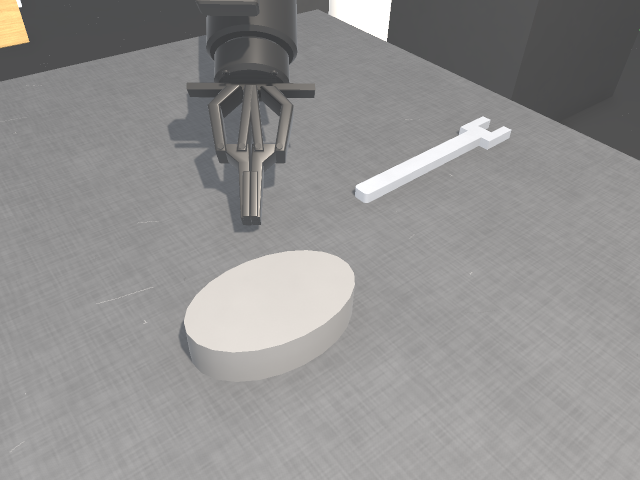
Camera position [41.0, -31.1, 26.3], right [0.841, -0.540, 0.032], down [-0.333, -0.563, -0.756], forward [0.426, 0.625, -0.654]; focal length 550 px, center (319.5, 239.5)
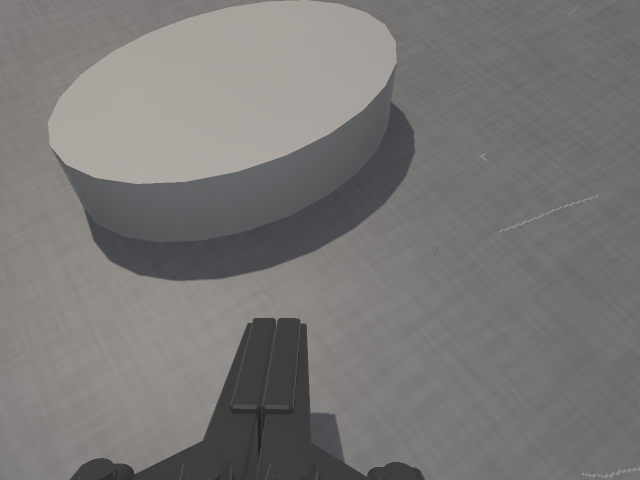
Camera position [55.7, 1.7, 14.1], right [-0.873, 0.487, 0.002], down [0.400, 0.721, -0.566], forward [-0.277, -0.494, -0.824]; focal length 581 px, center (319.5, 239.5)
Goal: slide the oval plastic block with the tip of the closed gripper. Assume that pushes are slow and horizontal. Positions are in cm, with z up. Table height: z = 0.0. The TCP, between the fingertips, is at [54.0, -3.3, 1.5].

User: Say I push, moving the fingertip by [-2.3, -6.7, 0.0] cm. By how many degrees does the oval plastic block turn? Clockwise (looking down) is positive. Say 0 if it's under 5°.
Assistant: 0
